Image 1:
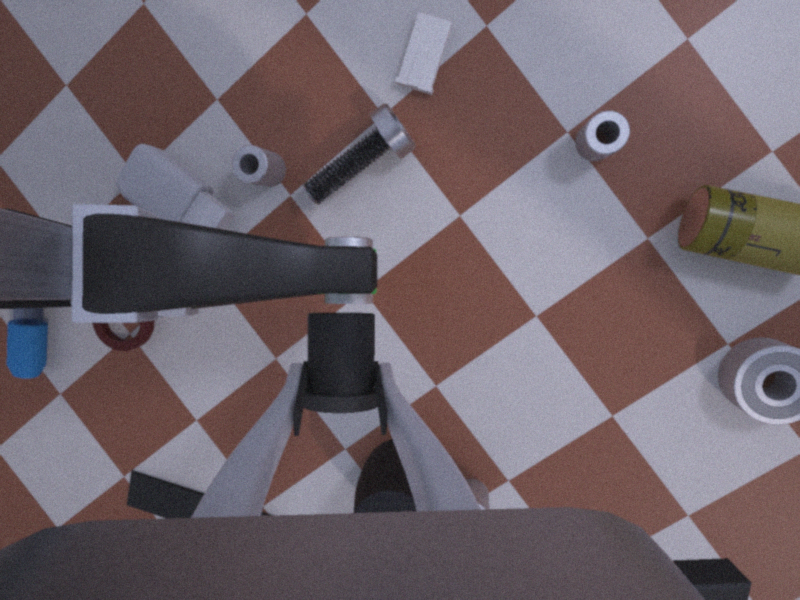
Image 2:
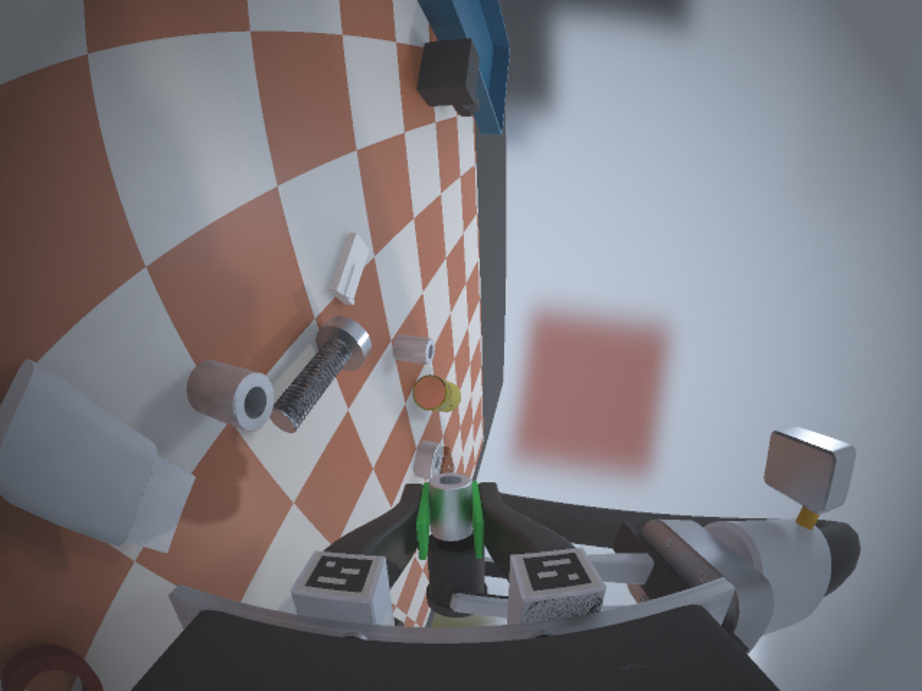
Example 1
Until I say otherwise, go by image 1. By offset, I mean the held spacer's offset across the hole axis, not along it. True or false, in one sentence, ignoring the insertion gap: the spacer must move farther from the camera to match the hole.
False, it must not move farther from the camera.
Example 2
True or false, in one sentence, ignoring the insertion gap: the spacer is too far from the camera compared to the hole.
True, it is too far from the camera.
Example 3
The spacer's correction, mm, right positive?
-2.3 mm
